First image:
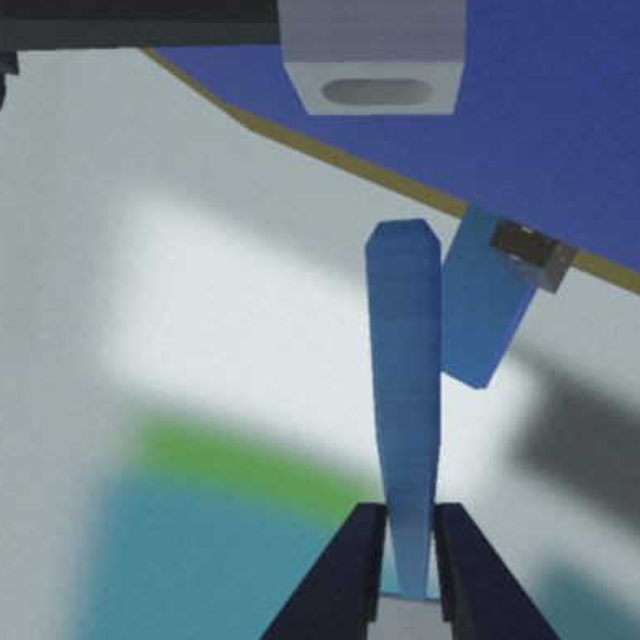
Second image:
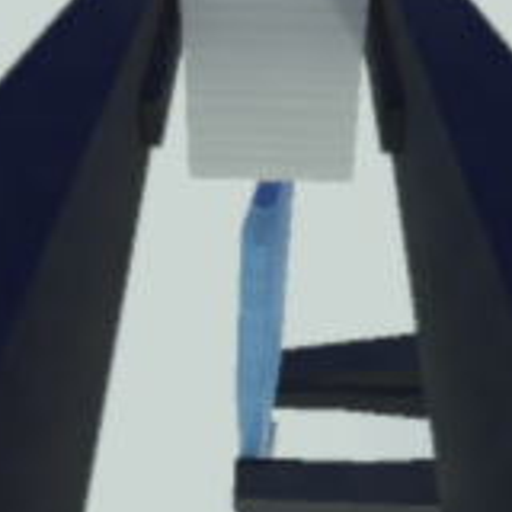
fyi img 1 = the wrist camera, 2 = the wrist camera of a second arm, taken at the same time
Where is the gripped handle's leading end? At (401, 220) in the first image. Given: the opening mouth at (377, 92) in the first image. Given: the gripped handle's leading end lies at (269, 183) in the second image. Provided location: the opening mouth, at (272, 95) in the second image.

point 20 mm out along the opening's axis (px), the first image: (380, 221)
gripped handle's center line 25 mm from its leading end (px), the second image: (263, 294)
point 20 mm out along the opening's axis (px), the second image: (269, 205)
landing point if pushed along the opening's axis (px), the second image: (272, 74)
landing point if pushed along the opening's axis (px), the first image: (400, 92)
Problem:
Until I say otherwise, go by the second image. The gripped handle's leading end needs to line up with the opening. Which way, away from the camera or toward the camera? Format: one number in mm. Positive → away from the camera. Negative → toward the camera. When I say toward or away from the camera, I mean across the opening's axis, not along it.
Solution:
-3.9
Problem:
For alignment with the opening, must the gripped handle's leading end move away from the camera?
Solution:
no
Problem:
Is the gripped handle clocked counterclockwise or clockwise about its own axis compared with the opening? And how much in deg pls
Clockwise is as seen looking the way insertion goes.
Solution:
14° counterclockwise
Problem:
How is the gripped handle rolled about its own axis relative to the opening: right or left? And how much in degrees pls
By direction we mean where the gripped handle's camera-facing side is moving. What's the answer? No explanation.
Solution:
14° left
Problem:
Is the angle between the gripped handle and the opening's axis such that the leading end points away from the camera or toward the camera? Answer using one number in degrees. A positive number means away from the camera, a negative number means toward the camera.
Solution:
-1
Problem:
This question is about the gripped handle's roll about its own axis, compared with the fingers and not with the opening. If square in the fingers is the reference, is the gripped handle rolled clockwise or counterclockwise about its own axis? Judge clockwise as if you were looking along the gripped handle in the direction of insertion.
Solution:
counterclockwise
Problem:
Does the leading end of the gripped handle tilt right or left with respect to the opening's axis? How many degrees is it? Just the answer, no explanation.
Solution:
1° right
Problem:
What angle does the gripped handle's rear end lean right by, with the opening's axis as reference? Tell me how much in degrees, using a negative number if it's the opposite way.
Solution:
-1
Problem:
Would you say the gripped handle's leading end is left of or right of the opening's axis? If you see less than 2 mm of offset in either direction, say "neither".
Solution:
neither
